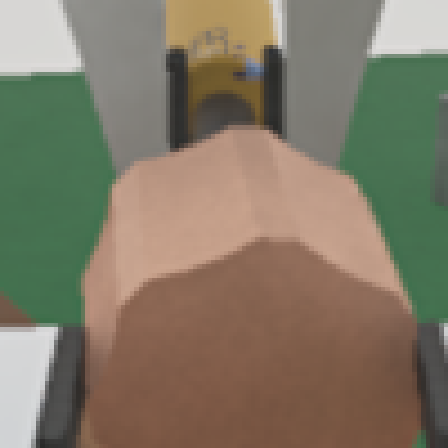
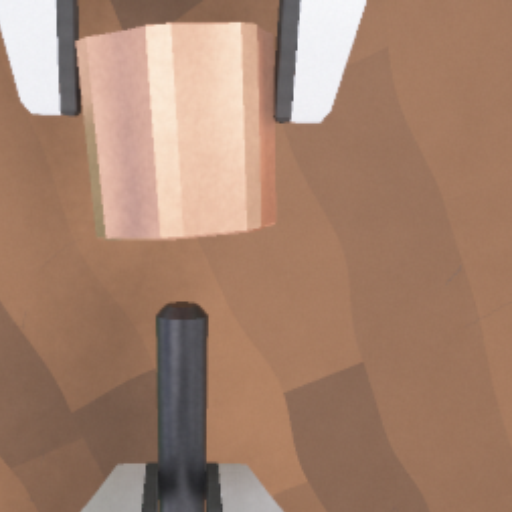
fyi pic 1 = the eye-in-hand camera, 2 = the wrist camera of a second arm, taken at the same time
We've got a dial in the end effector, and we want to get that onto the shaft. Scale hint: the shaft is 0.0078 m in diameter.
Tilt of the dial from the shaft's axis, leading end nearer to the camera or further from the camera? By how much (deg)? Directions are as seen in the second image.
nearer, 1°
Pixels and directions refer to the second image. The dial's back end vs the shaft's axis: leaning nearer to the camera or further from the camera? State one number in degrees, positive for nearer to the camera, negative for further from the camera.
-1
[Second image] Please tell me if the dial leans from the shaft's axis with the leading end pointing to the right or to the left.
right
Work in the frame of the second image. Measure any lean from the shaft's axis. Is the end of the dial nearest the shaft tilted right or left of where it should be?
right
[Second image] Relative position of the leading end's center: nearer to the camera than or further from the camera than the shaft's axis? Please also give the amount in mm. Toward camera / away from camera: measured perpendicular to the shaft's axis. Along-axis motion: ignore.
nearer, 8 mm
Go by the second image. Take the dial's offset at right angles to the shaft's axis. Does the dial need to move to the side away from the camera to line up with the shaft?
Yes
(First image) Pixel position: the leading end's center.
(232, 267)
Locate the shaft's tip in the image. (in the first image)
(233, 296)
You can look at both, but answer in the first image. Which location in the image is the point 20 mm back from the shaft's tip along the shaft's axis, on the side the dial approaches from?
(239, 403)
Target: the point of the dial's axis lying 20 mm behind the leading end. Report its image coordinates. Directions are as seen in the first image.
(257, 384)
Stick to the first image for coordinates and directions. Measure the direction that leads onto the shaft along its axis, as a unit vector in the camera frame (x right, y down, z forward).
[-0.04, -0.48, 0.87]
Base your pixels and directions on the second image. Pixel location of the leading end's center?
(183, 230)
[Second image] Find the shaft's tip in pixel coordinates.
(182, 304)
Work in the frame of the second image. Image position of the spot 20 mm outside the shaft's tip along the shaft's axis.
(182, 157)
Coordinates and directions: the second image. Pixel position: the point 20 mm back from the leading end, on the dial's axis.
(173, 58)
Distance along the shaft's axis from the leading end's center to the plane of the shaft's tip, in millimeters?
11 mm
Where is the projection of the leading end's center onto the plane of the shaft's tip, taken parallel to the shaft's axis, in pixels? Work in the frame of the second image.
(183, 315)
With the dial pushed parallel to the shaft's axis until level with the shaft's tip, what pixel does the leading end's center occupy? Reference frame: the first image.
(229, 215)
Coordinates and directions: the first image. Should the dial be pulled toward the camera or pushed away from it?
pushed
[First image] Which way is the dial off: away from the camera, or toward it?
toward
